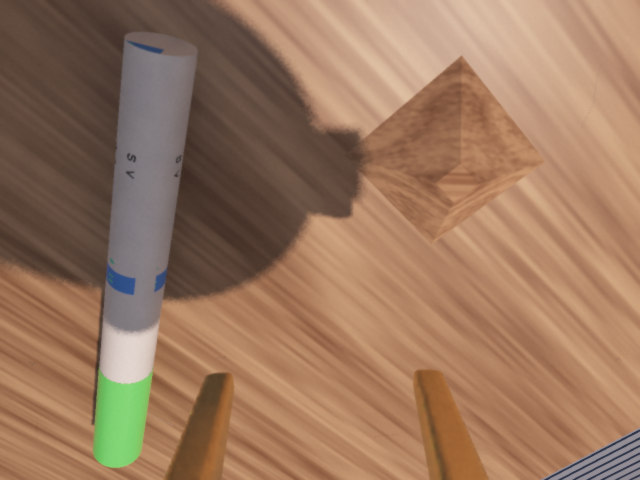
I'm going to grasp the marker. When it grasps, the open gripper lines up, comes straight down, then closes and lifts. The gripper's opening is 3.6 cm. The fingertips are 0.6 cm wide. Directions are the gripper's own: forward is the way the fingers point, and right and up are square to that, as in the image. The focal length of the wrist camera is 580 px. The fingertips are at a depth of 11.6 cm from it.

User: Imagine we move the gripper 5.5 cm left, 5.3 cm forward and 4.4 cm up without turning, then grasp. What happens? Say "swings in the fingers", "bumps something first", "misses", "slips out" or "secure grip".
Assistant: bumps something first
